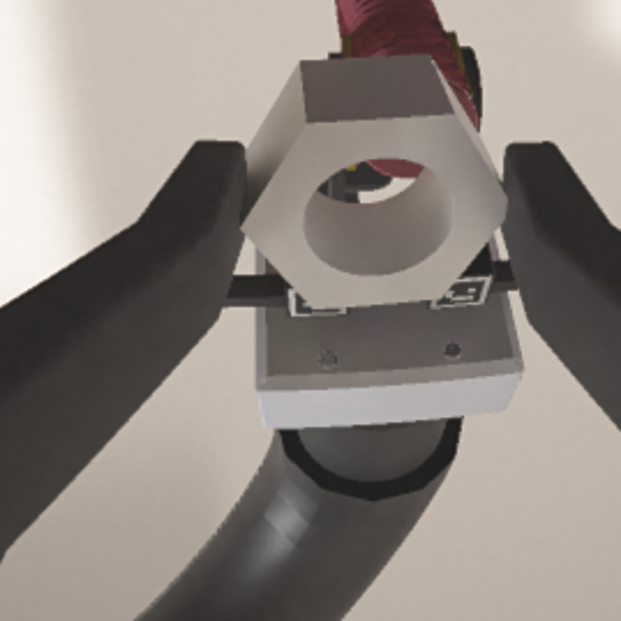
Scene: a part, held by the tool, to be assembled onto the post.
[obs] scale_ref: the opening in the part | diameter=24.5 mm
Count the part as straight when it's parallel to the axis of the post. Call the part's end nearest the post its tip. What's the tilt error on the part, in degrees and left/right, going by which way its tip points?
2° left
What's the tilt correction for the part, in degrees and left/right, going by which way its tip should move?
2° right
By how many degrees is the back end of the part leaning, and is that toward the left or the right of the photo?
2°, toward the right.
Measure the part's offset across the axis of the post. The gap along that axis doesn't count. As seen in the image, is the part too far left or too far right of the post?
Too far left
